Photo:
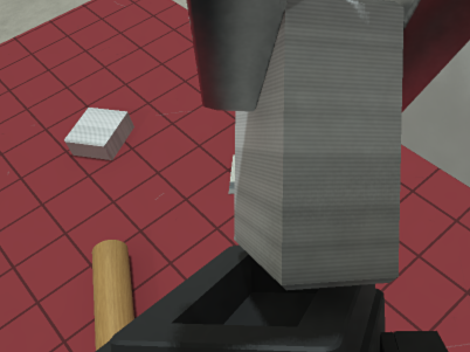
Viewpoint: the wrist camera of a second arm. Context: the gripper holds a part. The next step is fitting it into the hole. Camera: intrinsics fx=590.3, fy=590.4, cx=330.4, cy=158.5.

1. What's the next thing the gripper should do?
Tilt the part's rear end 3 degrees left and 4 degrees to the near side, pivoting on its leading end. Twist it 29 degrees clockwise, as seen from its rear end. Shift the part 5.3 mm left. Then slide it straight in.

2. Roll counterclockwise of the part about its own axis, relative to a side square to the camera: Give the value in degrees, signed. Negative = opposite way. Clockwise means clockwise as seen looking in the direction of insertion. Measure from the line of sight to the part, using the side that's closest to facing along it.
17

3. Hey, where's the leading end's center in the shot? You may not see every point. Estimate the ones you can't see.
(304, 261)

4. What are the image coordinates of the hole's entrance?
(269, 282)

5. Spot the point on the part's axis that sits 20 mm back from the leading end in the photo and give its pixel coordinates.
(306, 125)

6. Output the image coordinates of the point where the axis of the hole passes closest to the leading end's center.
(268, 263)

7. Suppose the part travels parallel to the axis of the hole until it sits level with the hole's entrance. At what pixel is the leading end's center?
(305, 280)

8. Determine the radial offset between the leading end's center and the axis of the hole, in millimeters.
5.3
